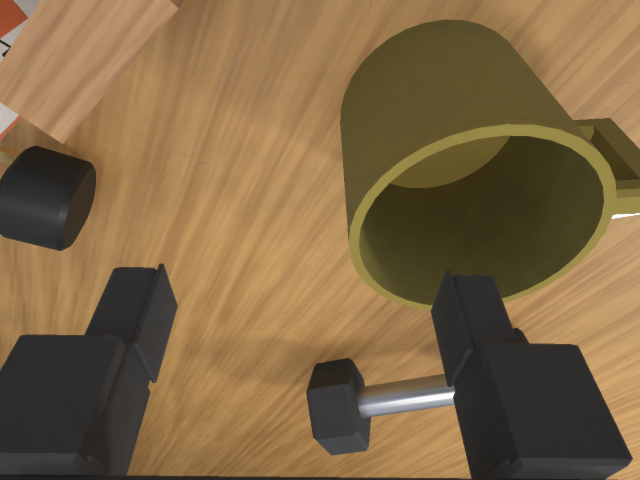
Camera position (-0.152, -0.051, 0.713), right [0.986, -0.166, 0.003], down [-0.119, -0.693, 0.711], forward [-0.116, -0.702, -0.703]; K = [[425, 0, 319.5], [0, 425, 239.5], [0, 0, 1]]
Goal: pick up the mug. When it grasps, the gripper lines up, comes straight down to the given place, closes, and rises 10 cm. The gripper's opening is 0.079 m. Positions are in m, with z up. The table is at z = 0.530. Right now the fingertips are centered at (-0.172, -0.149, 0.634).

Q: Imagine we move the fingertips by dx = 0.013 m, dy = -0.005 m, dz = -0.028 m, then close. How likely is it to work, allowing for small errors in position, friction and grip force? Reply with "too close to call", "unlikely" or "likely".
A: too close to call
